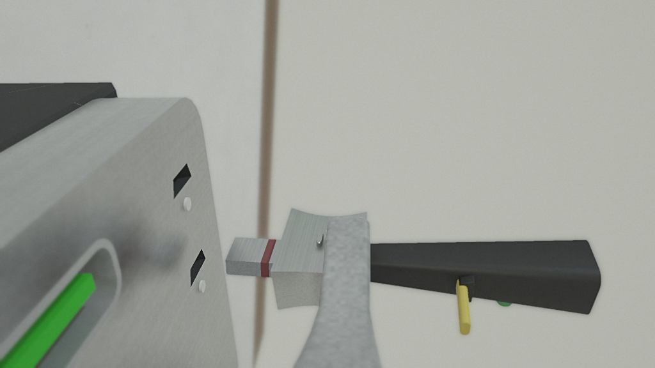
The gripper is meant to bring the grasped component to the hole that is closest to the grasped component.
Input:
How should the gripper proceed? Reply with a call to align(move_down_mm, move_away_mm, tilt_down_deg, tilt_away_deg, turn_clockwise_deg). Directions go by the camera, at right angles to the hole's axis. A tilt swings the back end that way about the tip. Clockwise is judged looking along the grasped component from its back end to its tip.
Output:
align(2.1, -3.1, -3, 4, 10)
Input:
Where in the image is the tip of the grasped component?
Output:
(231, 253)
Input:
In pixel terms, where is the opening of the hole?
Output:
(197, 265)
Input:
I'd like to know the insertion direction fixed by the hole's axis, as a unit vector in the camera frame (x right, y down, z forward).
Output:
[-1.00, -0.01, 0.08]
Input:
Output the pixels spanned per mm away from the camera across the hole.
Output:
2.2
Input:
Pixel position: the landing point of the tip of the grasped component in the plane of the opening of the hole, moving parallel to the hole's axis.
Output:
(204, 252)
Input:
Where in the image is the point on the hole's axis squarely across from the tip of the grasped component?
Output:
(225, 266)
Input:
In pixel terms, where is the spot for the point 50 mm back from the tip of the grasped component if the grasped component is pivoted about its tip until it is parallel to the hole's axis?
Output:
(544, 259)
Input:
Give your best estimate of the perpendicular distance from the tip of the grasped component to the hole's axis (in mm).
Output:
3.7 mm
